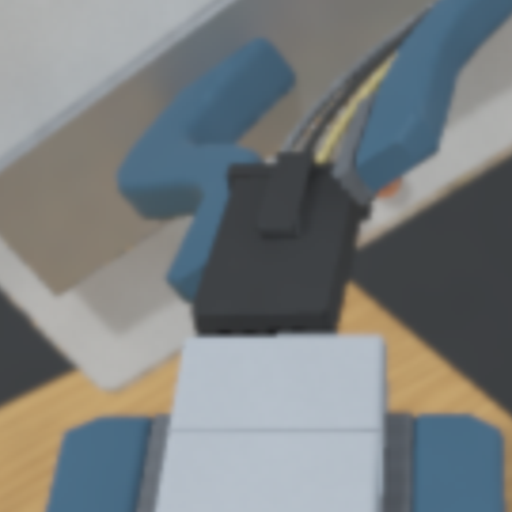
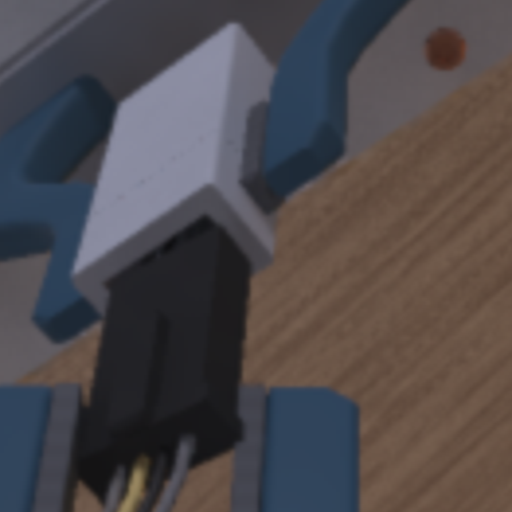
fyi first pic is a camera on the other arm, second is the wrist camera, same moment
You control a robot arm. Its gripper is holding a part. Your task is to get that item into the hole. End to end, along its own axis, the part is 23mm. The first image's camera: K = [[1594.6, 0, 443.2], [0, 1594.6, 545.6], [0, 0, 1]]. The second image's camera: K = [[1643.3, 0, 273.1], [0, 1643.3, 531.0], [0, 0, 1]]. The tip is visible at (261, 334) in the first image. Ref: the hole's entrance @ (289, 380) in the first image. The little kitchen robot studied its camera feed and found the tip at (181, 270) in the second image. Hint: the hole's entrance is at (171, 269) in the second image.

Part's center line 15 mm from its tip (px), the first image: (289, 233)
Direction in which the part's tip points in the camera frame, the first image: [-0.08, 0.68, -0.72]
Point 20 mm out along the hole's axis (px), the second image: (148, 400)
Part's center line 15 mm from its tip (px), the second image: (164, 387)
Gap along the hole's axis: 4.3 mm
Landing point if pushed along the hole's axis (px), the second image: (185, 246)
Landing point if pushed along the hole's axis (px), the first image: (257, 370)

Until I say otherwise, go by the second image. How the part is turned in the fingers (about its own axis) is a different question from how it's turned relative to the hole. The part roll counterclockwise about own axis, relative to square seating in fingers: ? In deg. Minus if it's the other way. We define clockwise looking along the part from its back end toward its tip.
+32

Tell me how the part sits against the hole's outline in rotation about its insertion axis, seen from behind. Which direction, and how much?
Clockwise, 4 degrees

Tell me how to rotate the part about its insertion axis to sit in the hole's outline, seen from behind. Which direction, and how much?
Counterclockwise, 4 degrees

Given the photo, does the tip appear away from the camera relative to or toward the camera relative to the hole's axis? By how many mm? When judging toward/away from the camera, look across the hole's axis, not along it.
Toward, 2.5 mm

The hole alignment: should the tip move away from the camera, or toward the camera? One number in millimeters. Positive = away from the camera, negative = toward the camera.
+2.5

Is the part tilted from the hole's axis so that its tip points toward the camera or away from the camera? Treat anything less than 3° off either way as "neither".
Toward
